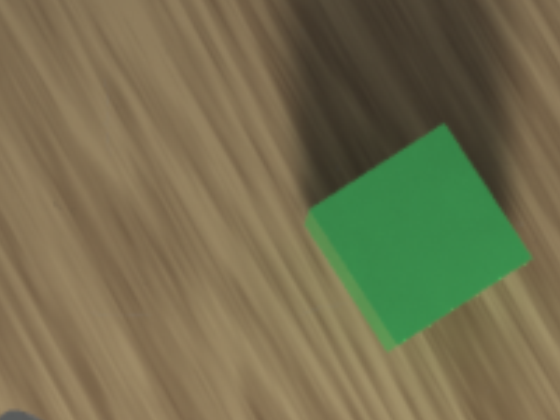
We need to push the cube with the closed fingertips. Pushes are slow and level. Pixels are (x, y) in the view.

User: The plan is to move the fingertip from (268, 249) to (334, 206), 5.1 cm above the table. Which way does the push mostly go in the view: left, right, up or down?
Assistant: right

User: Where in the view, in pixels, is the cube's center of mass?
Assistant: (414, 241)

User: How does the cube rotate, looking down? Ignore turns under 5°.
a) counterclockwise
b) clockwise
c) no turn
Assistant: b
